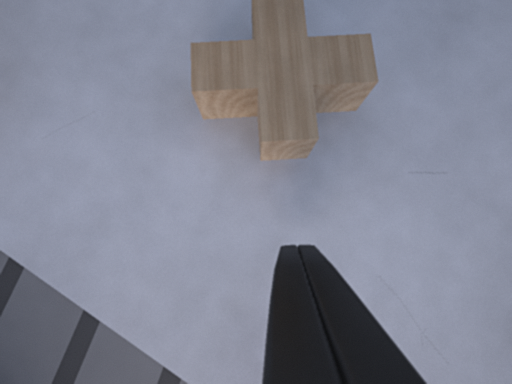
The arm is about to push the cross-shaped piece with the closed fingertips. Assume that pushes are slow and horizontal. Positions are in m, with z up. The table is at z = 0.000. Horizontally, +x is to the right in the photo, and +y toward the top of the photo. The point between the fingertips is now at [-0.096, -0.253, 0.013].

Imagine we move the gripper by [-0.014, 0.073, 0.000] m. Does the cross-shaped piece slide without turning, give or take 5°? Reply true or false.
false

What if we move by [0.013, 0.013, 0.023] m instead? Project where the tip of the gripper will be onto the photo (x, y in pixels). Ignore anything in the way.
[342, 214]

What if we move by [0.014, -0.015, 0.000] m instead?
[331, 286]

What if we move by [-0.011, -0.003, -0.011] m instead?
[270, 257]
